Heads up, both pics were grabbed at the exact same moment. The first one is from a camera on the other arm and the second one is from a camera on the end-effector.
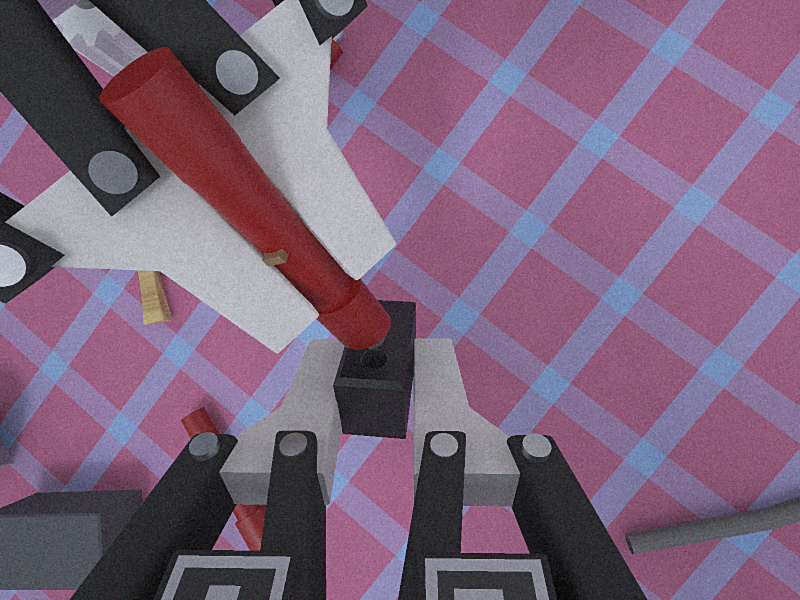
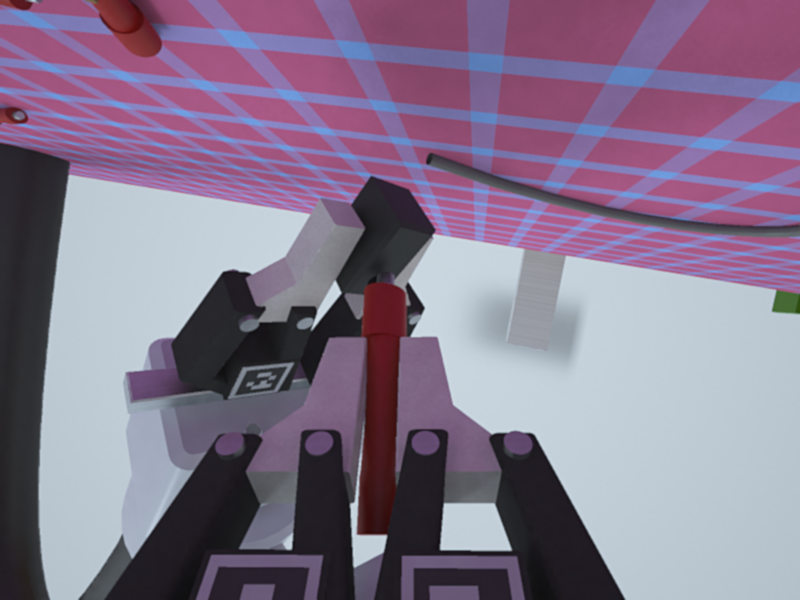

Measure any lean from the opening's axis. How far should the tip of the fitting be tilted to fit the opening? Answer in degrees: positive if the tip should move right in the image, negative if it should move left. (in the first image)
-21°
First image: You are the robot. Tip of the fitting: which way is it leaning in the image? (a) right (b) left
a
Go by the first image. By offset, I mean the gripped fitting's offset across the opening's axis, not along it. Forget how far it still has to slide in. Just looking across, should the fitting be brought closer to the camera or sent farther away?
closer
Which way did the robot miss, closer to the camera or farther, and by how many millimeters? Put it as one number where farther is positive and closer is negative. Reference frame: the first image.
+3.7 mm
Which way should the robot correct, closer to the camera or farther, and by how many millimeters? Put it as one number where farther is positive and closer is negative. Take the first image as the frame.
-3.7 mm
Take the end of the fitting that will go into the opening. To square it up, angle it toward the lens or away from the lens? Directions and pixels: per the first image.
Toward the lens
